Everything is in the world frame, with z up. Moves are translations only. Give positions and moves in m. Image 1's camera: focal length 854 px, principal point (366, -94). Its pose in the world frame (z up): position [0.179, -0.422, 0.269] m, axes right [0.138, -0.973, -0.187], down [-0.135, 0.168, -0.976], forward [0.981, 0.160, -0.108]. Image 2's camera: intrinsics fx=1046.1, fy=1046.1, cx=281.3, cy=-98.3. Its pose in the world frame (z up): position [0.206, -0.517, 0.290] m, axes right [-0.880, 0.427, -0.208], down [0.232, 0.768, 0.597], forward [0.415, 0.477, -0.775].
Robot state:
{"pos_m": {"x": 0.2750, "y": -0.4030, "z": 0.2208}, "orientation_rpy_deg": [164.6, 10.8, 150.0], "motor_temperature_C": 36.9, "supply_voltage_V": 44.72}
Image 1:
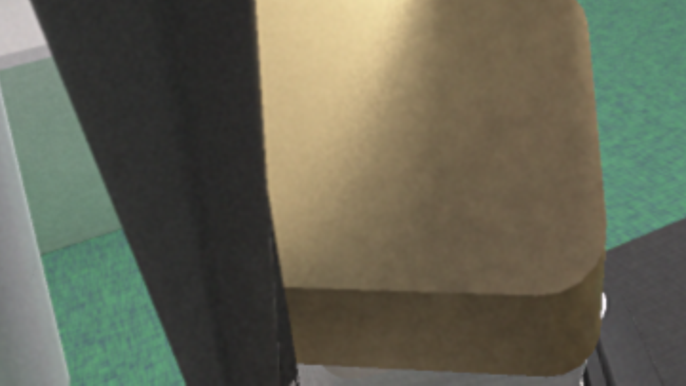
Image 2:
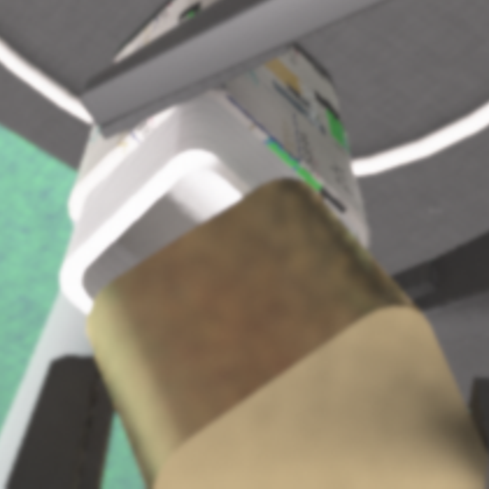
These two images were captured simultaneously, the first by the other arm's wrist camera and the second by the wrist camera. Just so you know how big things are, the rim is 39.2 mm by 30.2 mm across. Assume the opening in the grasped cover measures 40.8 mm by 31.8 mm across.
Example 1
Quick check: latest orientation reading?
[164.6, 10.8, 150.0]
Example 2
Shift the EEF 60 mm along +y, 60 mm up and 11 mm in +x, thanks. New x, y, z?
{"x": 0.2860, "y": -0.3430, "z": 0.2808}
